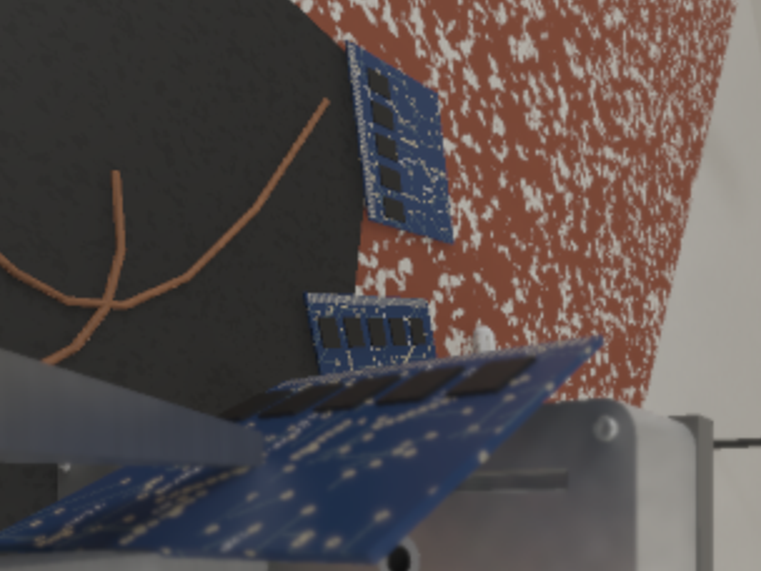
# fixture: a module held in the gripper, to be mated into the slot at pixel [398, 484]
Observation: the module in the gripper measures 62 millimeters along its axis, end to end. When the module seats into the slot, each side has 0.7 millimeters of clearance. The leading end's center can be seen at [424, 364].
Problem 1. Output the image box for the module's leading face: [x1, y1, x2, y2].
[291, 335, 595, 386]
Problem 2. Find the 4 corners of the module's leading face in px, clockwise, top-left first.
[291, 379], [593, 335], [595, 344], [295, 386]
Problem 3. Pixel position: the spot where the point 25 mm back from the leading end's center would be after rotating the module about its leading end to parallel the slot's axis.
[315, 333]
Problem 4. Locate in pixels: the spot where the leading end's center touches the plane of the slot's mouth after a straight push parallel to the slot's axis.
[433, 366]
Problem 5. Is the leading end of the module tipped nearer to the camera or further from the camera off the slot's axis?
Further
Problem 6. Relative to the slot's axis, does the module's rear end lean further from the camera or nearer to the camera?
Nearer
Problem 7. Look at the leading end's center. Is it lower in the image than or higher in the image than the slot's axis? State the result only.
Higher
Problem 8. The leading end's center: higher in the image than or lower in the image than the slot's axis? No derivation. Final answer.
Higher
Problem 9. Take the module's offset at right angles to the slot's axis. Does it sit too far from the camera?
No.
